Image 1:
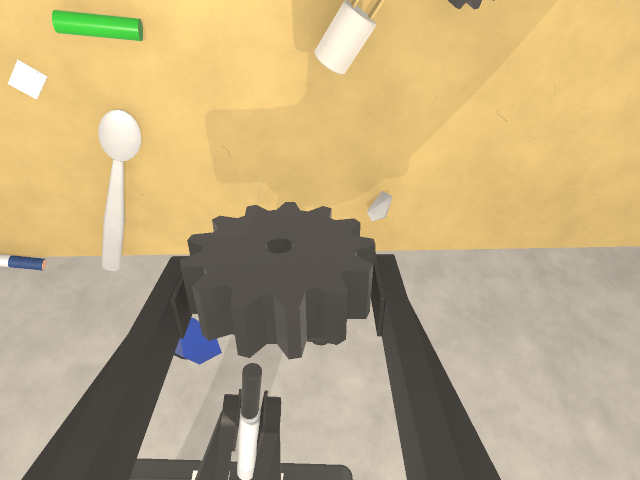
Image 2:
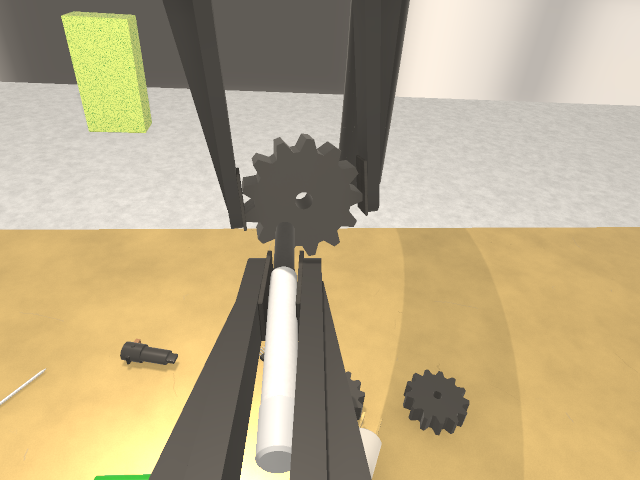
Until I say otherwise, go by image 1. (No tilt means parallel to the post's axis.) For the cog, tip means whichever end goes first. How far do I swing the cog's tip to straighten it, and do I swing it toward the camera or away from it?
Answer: 9°, away from the camera
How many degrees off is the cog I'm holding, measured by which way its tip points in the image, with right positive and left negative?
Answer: 8°
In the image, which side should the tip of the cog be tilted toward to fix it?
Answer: Left
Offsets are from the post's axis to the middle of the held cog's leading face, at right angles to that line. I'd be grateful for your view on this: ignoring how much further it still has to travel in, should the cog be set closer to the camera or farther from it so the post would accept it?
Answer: closer
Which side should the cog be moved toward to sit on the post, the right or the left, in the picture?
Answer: left
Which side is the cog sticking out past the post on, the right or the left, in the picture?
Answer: right
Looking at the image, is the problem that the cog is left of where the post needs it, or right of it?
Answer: It's right of it.
